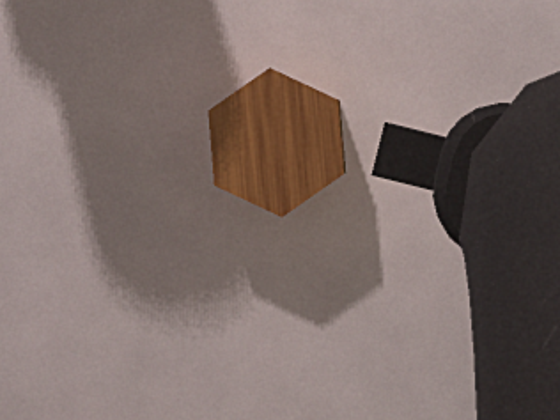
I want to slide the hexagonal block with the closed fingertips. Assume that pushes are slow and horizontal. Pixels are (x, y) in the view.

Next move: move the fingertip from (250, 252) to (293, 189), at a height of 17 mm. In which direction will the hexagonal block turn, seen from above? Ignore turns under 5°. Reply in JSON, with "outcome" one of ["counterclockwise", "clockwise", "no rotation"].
{"outcome": "counterclockwise"}
